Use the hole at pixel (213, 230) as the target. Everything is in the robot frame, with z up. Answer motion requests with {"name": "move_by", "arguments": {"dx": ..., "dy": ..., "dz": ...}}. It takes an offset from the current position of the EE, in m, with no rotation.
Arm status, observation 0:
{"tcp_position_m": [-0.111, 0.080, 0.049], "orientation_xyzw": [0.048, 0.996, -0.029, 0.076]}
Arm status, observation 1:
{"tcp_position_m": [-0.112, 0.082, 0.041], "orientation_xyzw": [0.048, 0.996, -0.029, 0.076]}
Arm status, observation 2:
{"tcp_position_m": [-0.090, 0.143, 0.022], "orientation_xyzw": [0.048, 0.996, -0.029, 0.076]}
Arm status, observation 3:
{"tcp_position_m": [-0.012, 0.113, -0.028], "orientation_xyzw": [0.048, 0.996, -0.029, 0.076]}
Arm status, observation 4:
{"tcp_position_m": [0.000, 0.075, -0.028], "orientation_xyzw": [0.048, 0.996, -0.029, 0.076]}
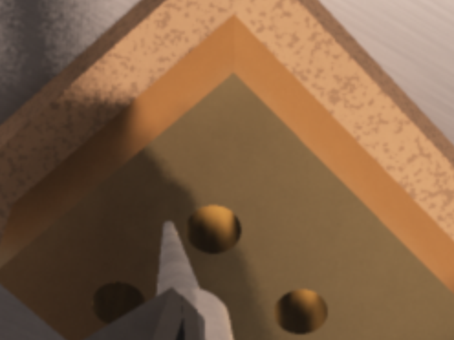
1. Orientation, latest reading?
[0.048, 0.996, -0.029, 0.076]
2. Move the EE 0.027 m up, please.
{"name": "move_by", "arguments": {"dx": 0.000, "dy": 0.000, "dz": 0.027}}
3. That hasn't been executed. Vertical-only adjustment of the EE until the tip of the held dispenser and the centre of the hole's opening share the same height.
{"name": "move_by", "arguments": {"dx": 0.000, "dy": 0.000, "dz": -0.017}}
